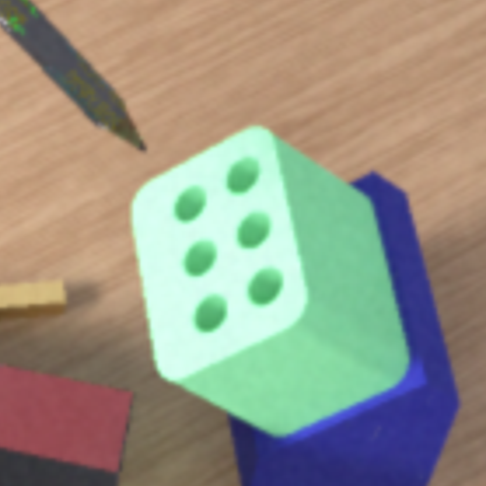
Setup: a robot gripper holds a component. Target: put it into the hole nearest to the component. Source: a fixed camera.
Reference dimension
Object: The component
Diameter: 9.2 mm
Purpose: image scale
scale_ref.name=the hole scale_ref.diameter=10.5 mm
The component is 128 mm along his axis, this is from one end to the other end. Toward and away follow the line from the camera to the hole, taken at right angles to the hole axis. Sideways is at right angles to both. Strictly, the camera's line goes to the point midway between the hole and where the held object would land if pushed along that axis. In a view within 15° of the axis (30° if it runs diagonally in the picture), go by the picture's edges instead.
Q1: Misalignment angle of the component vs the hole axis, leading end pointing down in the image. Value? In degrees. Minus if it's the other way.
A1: 10

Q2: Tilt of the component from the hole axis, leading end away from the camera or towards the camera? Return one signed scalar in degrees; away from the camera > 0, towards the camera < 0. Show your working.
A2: If it were straight, the component would be seen about 46° from end-on
It's seen about 41° from end-on
Its rear end leans 46 - 41 = 5° towards the camera, so its leading end points away from the camera
=> 5

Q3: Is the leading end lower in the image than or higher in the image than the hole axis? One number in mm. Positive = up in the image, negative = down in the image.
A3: 2.4

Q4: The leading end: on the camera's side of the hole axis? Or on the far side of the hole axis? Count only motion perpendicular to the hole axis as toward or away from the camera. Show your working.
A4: Leading end at [145, 151], hole at [252, 228]
Gap along the axis ≈ 42.7 mm
Pushed straight in, it lands at [248, 215]
Its miss has a component of 10.5 px away from the camera
Scale that way ≈ 2.91 px/mm
Offset = 10.5 / 2.91 = 3.6 mm
=> far side
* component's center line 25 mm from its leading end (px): [98, 101]
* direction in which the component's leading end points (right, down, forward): [0.58, 0.50, 0.65]
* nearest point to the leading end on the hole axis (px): [149, 165]
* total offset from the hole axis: 4.3 mm
